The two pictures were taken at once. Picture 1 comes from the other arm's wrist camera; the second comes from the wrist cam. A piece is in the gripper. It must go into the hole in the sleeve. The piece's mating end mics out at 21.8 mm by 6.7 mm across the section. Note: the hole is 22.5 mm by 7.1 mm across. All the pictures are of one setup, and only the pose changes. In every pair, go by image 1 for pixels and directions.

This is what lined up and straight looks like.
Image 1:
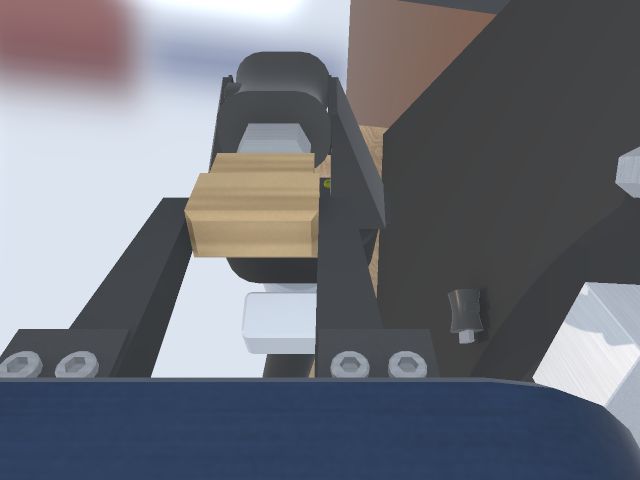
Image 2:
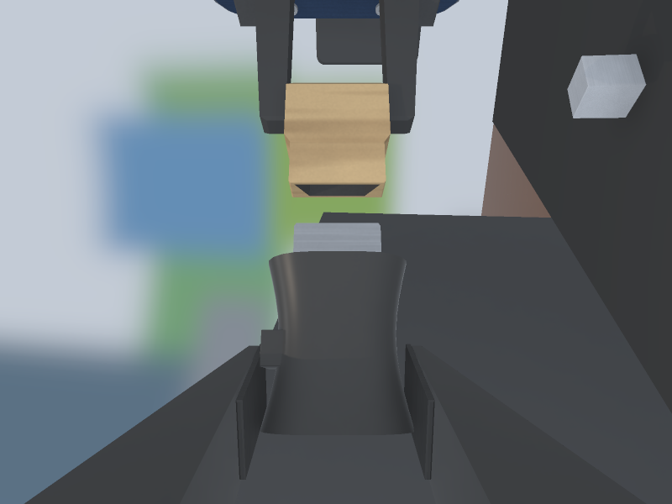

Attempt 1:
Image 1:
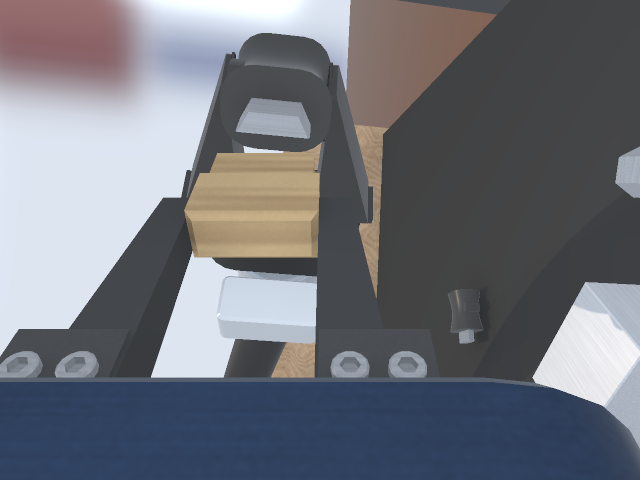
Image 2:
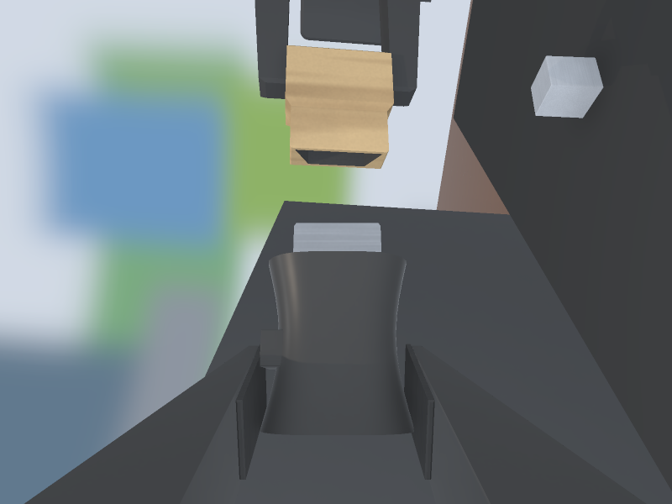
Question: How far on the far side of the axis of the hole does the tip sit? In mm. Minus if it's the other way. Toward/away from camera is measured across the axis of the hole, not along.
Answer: -5
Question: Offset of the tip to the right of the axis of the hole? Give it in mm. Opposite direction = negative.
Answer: -1
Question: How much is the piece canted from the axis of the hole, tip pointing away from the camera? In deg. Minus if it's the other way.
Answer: -1.1

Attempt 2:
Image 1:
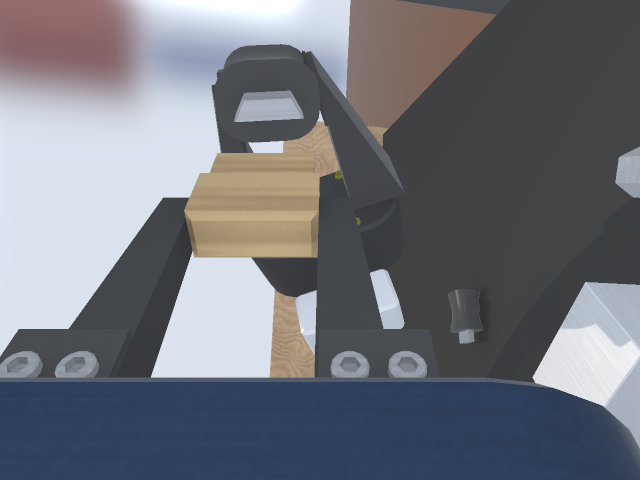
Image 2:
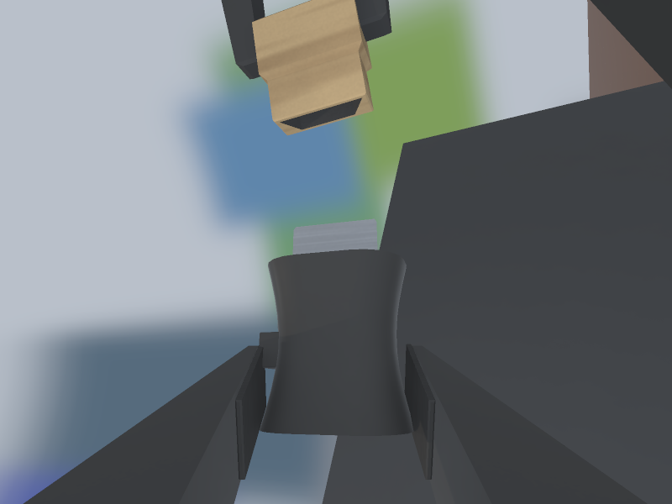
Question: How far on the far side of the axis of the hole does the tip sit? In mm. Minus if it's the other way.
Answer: -4
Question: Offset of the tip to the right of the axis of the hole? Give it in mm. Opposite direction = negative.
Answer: -3
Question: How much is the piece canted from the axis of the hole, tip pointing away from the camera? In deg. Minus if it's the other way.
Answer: -10.2
